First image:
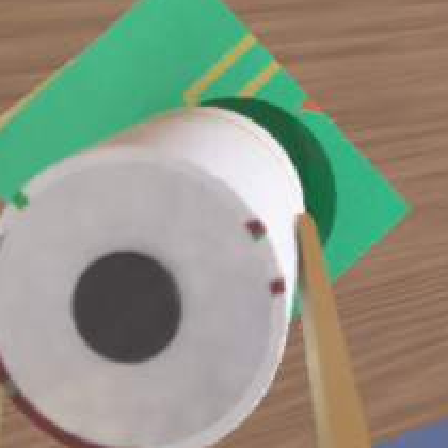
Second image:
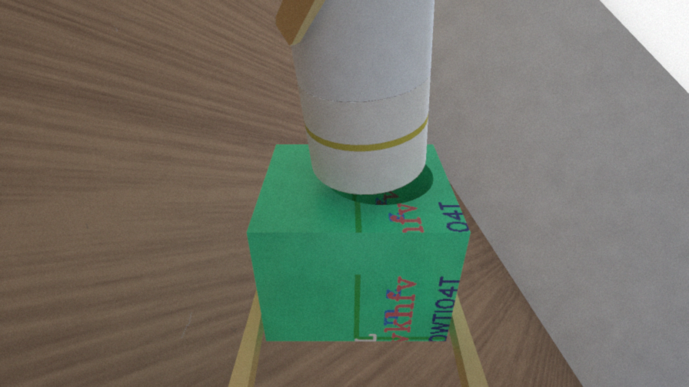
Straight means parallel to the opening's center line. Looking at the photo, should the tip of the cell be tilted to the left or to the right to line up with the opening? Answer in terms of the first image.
To the left.
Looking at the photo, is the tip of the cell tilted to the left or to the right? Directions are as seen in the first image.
To the right.
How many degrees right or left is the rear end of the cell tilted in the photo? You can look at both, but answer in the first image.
8° left.
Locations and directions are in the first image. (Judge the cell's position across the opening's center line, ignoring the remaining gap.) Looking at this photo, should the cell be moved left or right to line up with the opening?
It should be moved right.
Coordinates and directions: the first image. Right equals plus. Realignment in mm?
6.1 mm
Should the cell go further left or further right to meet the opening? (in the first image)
right
